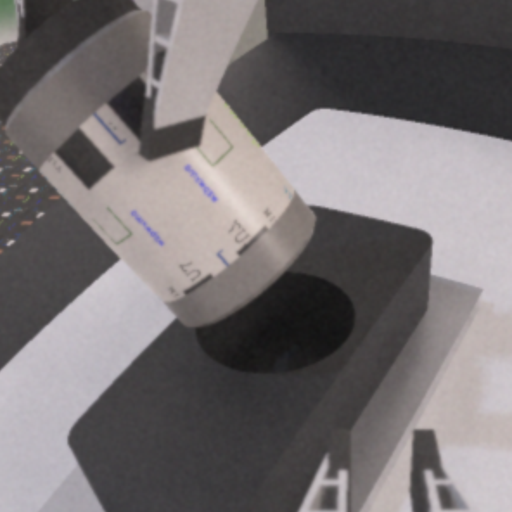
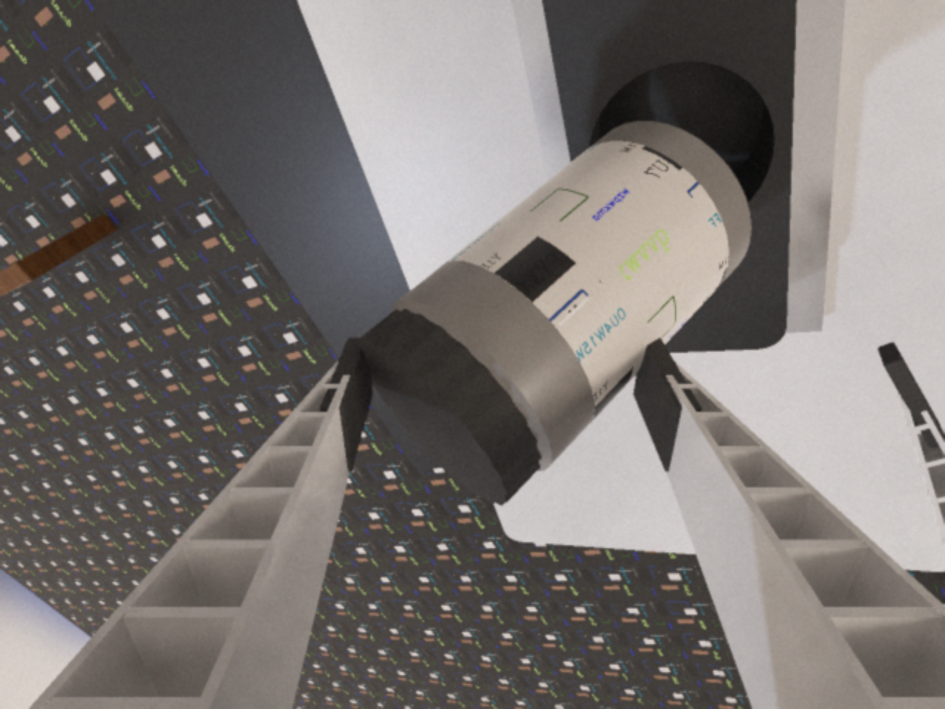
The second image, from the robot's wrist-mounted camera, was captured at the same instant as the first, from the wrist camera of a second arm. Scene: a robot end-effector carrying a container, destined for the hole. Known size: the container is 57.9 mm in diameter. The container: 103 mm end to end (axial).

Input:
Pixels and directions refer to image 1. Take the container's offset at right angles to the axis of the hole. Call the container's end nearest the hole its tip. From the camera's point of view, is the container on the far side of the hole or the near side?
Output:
The near side
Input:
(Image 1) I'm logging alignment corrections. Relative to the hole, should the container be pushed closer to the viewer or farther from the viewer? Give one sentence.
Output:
It should be pushed farther from the viewer.
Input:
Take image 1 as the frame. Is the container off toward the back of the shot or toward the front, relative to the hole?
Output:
Toward the front
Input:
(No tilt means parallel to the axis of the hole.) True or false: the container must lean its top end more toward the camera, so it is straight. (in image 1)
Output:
True
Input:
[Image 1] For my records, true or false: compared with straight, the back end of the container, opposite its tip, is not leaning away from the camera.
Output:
False
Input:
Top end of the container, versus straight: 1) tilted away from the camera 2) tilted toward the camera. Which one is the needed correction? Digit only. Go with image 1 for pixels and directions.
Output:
2
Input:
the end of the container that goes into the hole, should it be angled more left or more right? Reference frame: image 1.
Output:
left
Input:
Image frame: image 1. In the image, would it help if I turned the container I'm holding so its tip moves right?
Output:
No
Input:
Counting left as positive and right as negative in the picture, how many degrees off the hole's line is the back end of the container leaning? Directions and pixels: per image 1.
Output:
31°
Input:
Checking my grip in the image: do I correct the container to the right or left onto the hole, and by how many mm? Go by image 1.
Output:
Right, 6.5 mm
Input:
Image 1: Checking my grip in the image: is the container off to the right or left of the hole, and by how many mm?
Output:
Left, 6.5 mm
